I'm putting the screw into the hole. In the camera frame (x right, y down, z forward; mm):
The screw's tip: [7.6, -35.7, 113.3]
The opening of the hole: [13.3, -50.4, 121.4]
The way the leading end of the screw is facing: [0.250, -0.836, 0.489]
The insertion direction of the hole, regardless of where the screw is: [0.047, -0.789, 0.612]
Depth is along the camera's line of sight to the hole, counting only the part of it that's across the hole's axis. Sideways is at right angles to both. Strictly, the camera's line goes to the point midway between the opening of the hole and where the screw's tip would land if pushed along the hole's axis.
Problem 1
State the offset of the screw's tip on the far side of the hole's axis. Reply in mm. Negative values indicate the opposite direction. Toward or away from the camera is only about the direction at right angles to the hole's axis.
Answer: 2.1

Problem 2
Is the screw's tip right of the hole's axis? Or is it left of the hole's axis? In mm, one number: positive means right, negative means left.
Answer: -5.1

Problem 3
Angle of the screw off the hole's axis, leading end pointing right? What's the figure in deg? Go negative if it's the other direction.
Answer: 12

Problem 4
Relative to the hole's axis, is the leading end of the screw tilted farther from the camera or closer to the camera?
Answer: Closer
